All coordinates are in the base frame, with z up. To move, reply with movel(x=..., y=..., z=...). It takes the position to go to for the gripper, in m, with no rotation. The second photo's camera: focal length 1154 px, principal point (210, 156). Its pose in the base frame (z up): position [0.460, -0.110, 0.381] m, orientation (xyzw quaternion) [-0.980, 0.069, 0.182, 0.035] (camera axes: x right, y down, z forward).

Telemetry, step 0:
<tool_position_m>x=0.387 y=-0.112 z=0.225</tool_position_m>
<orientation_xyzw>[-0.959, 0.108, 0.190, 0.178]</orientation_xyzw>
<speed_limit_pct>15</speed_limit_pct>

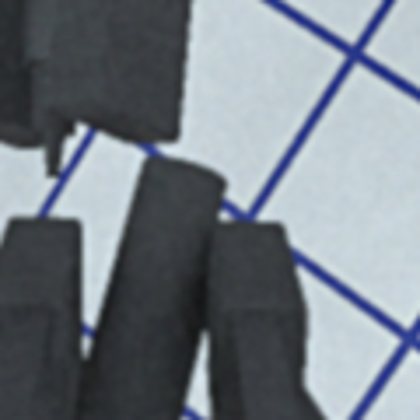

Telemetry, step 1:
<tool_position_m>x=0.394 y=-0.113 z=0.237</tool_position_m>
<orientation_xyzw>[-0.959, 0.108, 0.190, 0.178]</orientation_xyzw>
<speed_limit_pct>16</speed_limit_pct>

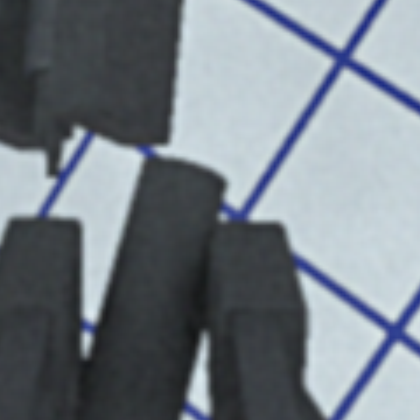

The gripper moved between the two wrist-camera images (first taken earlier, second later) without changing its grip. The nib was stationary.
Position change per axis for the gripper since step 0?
x=0.007 y=-0.001 z=0.012
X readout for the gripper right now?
0.394
